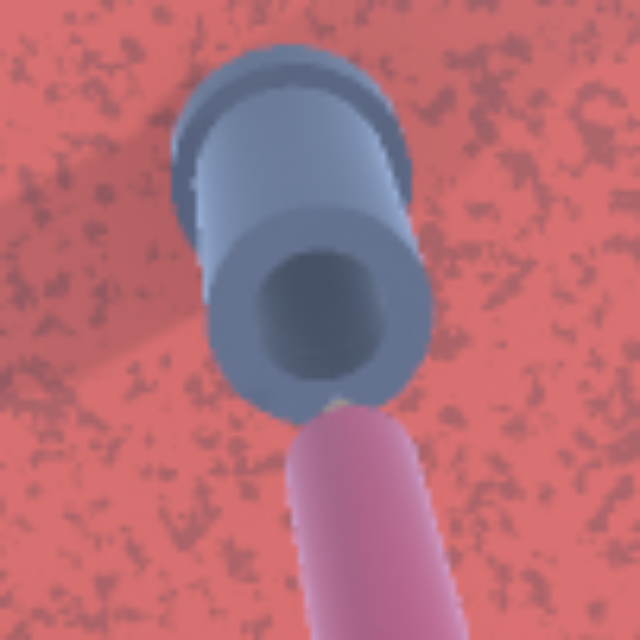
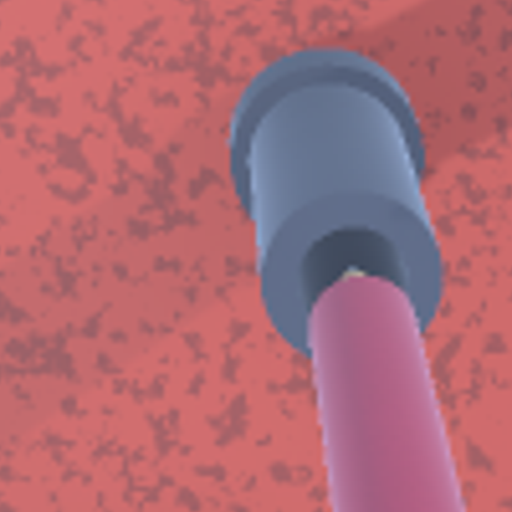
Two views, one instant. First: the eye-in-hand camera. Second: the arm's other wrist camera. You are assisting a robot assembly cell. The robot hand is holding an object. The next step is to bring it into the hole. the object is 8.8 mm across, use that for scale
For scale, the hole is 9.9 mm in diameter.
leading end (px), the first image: (336, 402)
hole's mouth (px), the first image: (320, 316)
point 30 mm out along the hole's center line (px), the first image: (348, 451)
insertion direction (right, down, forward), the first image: [-0.07, -0.14, 0.99]
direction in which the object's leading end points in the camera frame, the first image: [-0.08, -0.14, 0.99]
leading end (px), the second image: (352, 271)
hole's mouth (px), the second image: (352, 279)
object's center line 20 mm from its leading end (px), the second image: (367, 351)
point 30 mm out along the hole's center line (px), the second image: (377, 400)
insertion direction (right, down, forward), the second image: [-0.07, -0.15, 0.99]
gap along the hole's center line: 8.9 mm
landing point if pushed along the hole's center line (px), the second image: (345, 241)
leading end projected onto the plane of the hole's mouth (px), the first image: (328, 364)
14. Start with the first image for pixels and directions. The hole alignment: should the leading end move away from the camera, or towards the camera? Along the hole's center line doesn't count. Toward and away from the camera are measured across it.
towards
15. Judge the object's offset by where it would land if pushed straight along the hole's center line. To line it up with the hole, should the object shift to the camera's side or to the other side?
the camera's side
